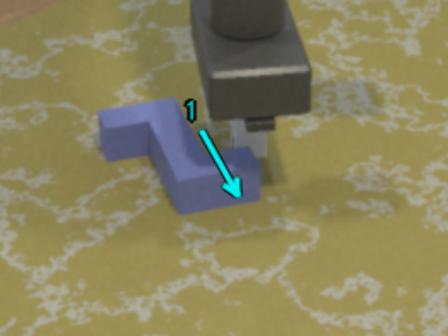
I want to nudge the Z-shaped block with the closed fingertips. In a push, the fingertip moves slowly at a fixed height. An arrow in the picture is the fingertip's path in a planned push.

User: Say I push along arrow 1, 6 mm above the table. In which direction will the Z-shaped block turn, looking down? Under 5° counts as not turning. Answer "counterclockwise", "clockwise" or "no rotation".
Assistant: clockwise
